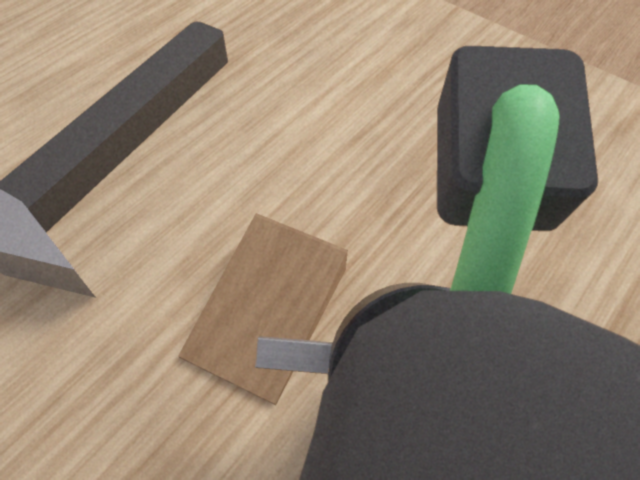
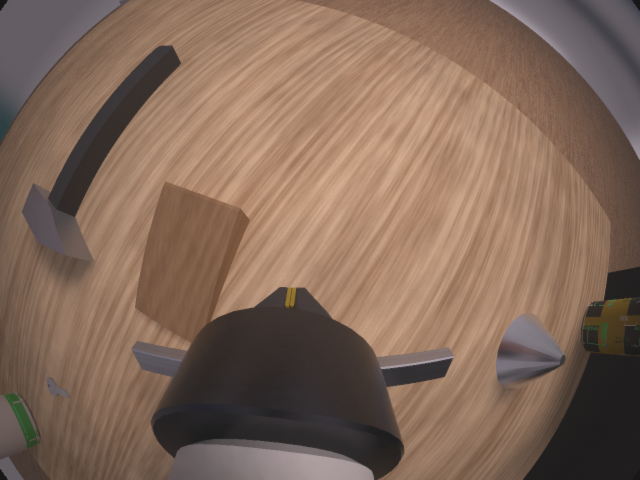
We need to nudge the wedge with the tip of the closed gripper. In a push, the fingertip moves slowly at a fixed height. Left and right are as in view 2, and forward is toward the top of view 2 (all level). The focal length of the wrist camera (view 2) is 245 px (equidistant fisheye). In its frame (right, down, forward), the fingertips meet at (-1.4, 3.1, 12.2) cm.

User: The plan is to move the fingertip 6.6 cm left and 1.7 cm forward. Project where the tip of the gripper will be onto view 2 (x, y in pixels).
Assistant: (179, 264)

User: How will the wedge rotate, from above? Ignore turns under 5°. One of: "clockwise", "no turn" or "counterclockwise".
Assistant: clockwise

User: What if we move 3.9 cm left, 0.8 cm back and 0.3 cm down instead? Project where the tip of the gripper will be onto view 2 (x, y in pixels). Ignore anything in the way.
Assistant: (222, 311)

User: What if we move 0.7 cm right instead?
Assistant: (306, 300)

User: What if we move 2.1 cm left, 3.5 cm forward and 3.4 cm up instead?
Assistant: (236, 213)
